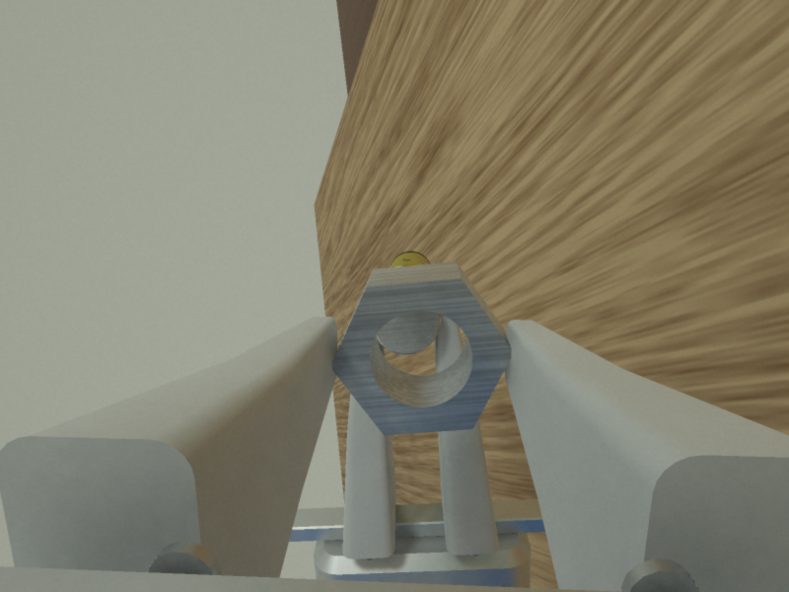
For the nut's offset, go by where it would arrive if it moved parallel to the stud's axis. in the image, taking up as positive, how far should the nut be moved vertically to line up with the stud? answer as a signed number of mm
-2.5 mm
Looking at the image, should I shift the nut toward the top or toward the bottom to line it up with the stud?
Shift it toward the bottom of the image.
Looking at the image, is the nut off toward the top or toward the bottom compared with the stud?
It's off toward the top of the image.
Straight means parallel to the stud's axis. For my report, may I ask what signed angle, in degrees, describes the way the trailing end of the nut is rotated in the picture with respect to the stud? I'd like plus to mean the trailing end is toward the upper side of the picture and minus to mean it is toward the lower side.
-7°
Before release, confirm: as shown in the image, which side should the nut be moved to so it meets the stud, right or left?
Left
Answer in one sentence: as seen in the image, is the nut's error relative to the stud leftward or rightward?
Its error is rightward.
